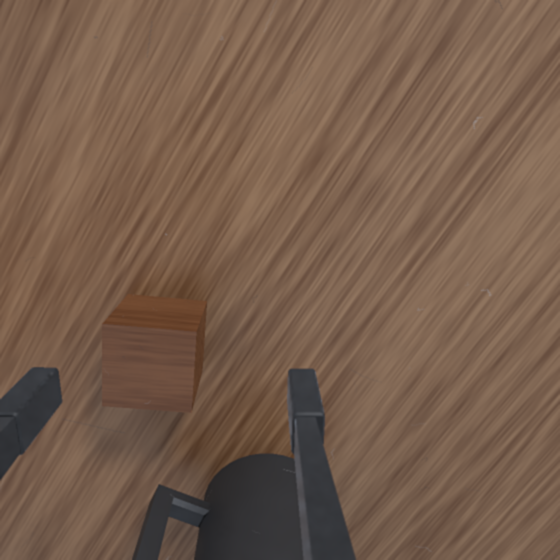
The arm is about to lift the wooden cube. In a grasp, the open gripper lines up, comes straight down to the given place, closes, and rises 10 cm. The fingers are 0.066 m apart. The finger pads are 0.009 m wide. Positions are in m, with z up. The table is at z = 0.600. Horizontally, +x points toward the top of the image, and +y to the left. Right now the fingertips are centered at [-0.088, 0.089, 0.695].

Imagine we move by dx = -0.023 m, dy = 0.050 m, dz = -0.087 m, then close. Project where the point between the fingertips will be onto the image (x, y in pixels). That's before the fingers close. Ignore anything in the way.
[106, 339]

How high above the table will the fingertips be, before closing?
0.008 m

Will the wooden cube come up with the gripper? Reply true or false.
false

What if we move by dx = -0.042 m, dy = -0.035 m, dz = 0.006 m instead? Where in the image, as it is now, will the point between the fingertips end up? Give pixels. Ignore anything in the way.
[294, 516]

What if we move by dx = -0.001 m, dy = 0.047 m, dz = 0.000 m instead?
[12, 390]

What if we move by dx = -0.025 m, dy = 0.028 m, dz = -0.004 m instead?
[93, 451]
